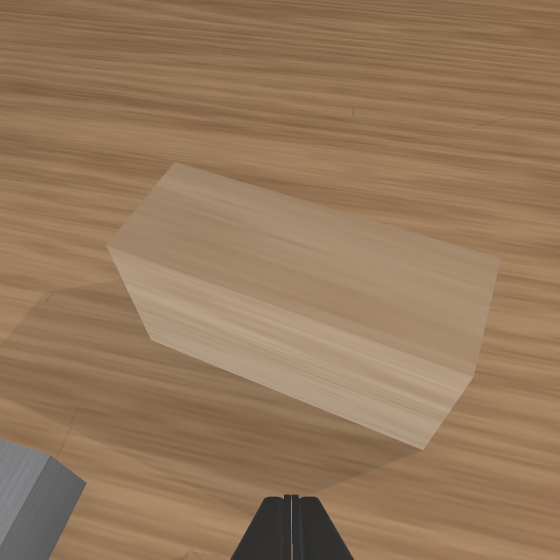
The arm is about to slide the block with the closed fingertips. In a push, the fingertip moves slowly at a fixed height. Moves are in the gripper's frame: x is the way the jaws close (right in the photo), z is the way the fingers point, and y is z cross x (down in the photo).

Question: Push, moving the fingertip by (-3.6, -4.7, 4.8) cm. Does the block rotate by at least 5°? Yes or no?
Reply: Yes

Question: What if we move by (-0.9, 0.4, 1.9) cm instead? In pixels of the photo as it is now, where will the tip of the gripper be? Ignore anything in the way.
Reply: (258, 483)

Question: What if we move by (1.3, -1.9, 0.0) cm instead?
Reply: (344, 438)

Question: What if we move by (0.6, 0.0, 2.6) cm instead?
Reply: (310, 458)

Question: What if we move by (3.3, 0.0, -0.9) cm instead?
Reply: (441, 538)
